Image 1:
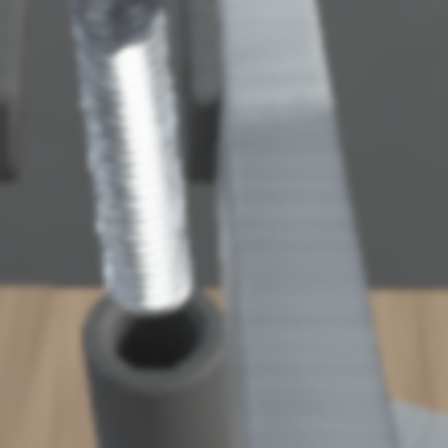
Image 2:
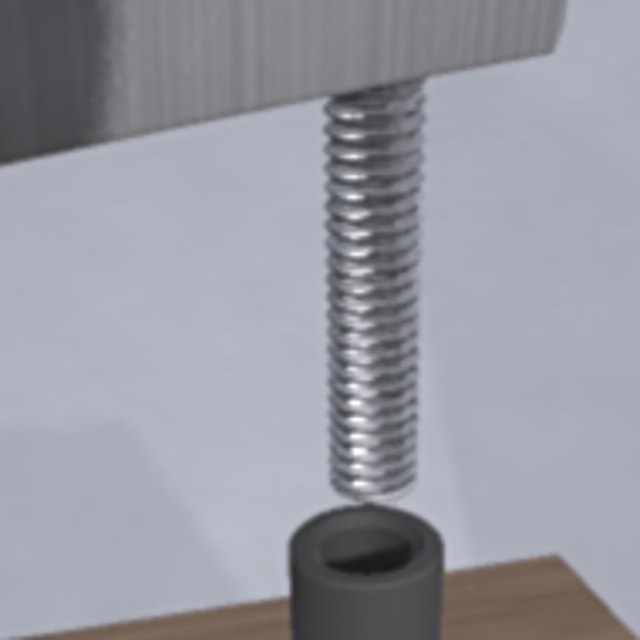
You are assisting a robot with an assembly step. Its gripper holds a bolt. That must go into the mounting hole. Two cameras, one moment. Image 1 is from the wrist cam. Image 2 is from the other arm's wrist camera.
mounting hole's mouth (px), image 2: (366, 542)
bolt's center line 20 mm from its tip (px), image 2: (373, 263)
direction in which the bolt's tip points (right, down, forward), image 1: [0.11, 0.77, 0.63]
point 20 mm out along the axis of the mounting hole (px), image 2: (366, 336)
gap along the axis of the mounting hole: 6.0 mm

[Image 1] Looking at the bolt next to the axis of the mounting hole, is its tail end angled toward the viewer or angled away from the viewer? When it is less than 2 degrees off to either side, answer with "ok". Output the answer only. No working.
ok
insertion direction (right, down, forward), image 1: [0.10, 0.77, 0.64]
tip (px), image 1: (149, 284)
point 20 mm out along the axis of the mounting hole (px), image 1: (138, 188)
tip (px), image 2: (373, 482)
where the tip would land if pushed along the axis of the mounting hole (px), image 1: (153, 325)
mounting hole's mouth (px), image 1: (153, 330)
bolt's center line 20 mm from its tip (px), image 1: (132, 136)
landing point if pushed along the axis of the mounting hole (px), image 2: (372, 541)
